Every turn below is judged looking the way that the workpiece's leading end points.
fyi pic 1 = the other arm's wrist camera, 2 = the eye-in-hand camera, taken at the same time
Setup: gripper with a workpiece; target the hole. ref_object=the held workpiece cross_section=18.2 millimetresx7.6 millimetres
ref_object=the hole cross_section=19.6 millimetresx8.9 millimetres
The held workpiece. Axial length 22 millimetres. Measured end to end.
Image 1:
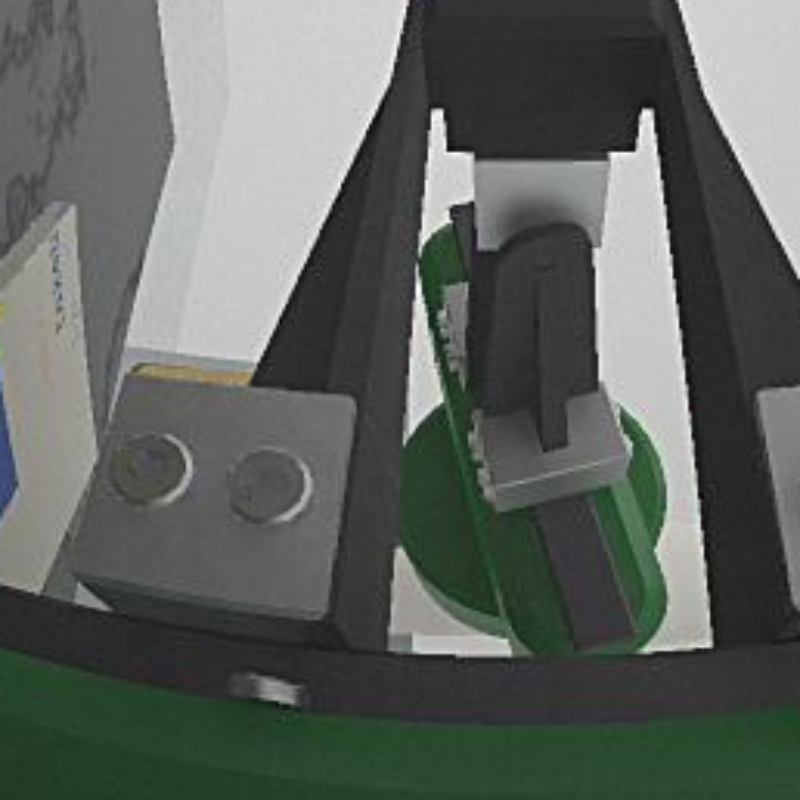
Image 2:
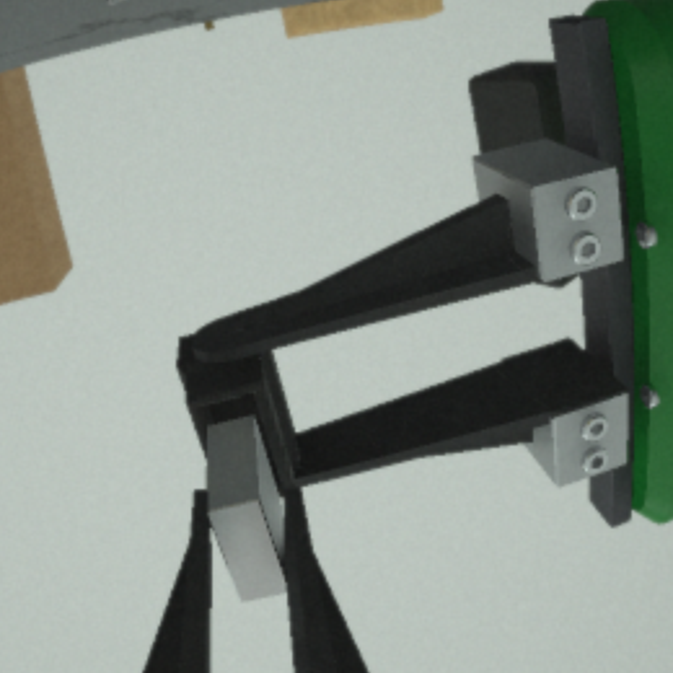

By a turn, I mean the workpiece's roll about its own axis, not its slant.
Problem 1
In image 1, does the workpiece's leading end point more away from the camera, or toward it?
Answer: Toward
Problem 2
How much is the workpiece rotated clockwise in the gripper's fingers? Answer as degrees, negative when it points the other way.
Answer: -15
